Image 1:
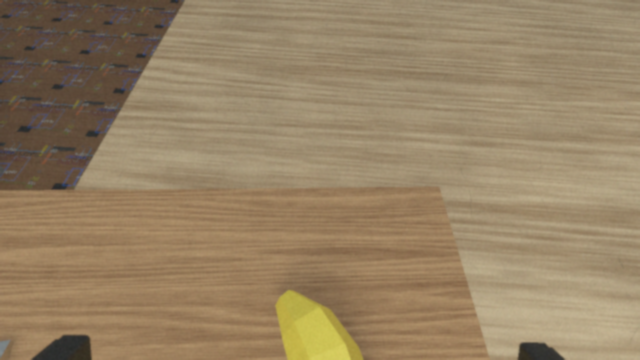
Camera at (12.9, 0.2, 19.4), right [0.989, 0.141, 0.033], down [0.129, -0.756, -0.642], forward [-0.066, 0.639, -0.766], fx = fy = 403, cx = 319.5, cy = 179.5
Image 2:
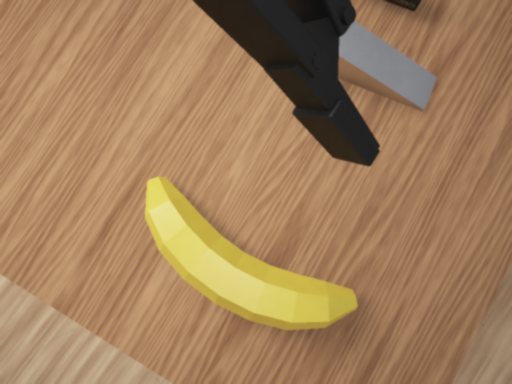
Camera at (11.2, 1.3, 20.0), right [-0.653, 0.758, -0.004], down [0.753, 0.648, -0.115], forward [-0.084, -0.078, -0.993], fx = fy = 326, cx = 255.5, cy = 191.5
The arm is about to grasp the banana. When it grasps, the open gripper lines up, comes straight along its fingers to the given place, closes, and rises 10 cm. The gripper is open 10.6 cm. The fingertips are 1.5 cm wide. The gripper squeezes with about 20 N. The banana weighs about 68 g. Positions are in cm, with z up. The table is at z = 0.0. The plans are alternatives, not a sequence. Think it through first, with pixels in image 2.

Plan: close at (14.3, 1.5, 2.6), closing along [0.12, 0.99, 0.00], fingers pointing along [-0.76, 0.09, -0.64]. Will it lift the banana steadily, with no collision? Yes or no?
Open fingertips: (156, 202) and (291, 356)
Their height above the table: 2.6 cm
Way in: a finger hits the banana at (149, 210).
Answer: No

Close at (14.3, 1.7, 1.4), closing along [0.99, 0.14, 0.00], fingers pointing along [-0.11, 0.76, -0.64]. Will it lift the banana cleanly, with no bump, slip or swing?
Open fingertips: (173, 359) and (277, 195)
Their height above the table: 1.4 cm
Way in: clear.
The fingers overlap it by 2.9 cm from their tips.
Width at the pads: 3.2 cm
Once gripped, the pads press on it head-on.
Weight: about 68 g
Center of mass: (235, 268)
The pads can hold that.
Answer: Yes
